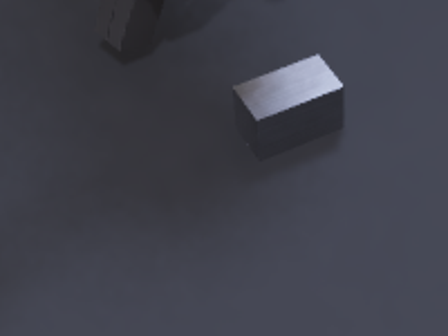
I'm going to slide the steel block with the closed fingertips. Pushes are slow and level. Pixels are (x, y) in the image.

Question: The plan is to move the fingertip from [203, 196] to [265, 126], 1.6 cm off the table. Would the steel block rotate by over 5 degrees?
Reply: No.
